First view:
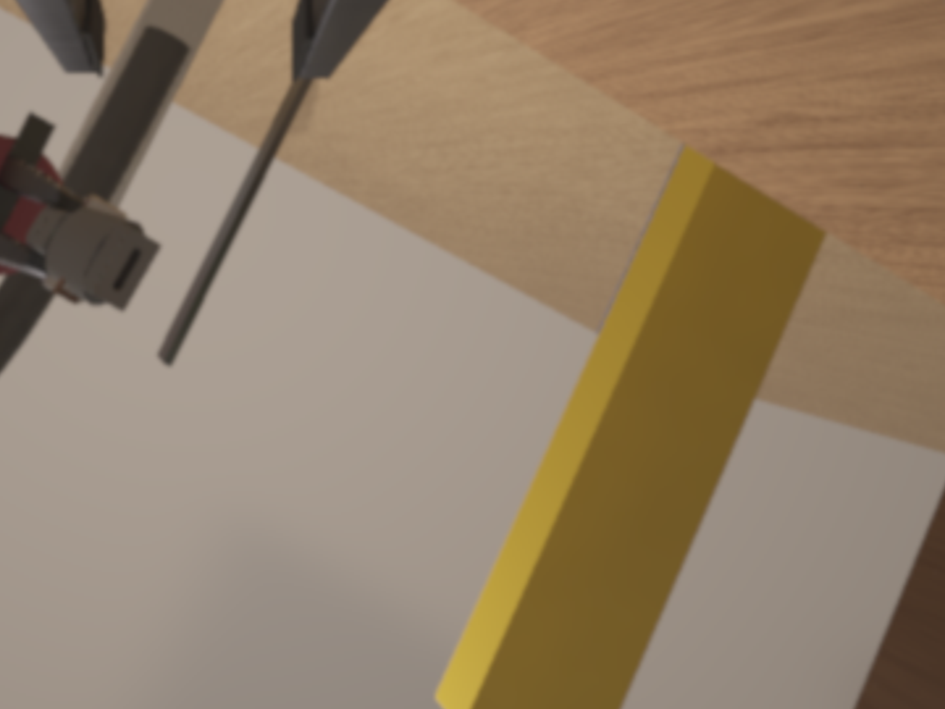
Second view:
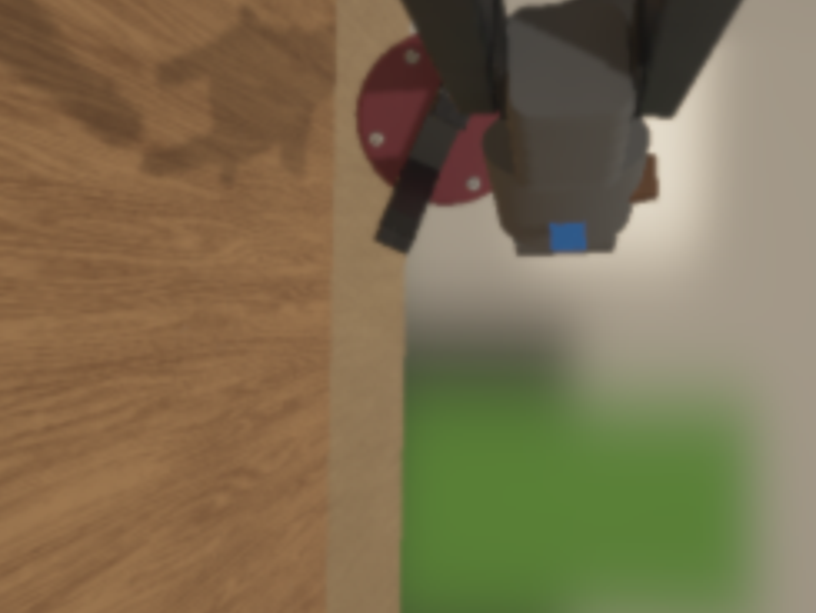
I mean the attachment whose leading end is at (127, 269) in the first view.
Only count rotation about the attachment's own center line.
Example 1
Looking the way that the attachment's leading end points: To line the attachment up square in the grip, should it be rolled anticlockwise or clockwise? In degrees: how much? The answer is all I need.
4 degrees clockwise
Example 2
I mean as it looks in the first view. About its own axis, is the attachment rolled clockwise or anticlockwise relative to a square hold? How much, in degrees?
4 degrees clockwise
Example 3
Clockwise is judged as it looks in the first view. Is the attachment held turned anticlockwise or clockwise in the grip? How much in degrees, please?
4 degrees clockwise
